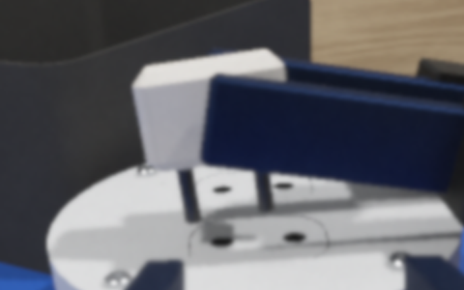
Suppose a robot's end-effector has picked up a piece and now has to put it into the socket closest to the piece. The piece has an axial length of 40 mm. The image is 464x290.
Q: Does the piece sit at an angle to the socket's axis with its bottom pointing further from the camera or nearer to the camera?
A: nearer

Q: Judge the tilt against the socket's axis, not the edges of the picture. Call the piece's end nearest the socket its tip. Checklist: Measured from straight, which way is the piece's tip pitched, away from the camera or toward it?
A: The tip is pitched 5.7° toward the camera.

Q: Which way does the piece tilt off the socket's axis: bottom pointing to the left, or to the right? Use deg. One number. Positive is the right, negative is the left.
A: 4.4

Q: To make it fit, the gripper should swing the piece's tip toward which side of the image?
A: Left

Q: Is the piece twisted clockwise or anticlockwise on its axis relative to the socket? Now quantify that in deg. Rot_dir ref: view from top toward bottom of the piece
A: 2.3° anticlockwise

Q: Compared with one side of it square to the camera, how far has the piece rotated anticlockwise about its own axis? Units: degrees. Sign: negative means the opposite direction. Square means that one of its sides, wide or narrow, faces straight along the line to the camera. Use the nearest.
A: -0.6
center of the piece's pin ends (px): (230, 216)
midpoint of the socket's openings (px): (258, 239)
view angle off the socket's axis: 63.6°
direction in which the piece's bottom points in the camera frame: [0.13, 0.93, 0.35]
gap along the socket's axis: 0.0073 m
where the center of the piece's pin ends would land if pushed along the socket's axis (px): (232, 241)
